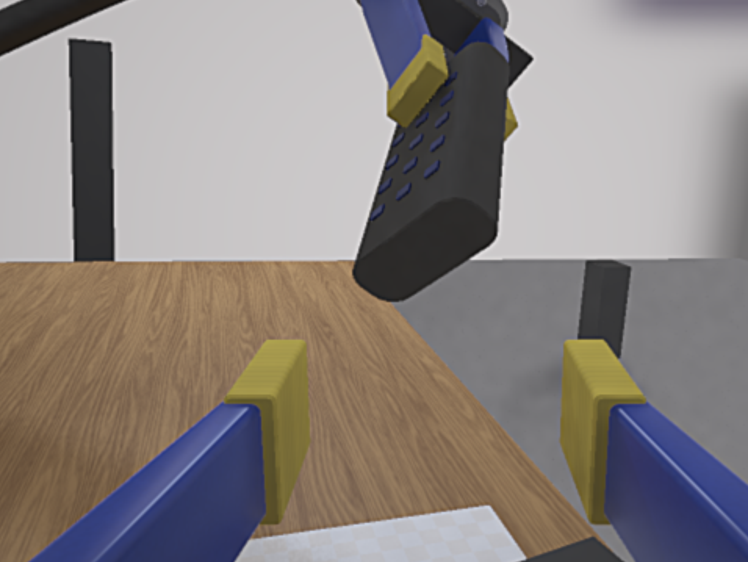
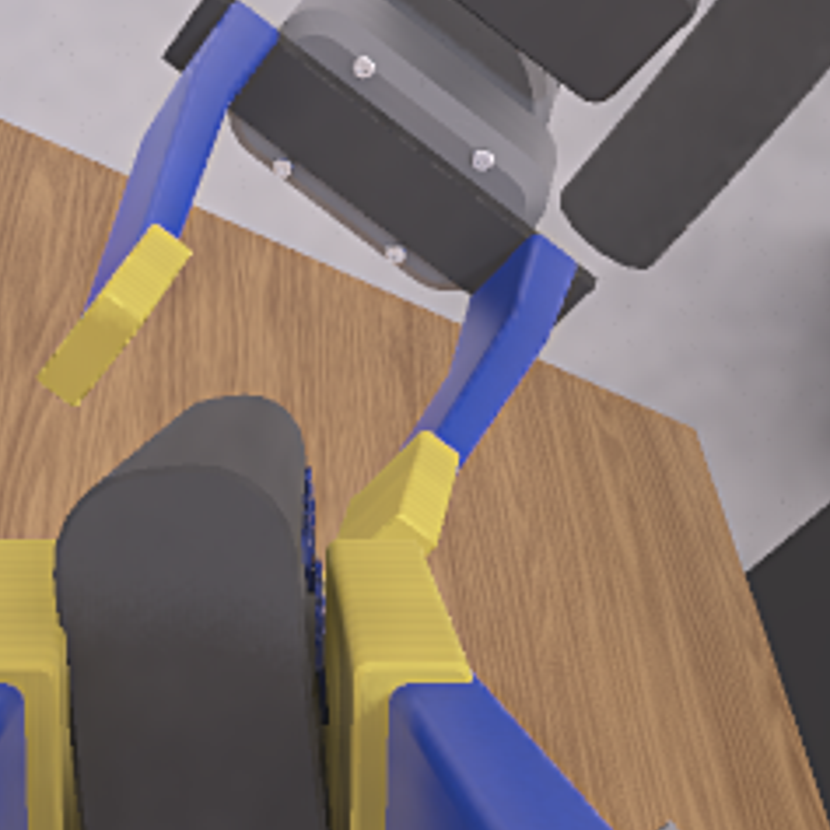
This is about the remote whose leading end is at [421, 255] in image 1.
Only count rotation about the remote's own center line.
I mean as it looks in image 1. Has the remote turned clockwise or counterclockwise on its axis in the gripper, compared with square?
clockwise
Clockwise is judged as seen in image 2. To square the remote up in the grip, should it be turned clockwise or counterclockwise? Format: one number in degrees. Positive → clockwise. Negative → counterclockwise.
6
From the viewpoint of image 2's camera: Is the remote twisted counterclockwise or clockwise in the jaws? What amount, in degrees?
counterclockwise, 6 degrees
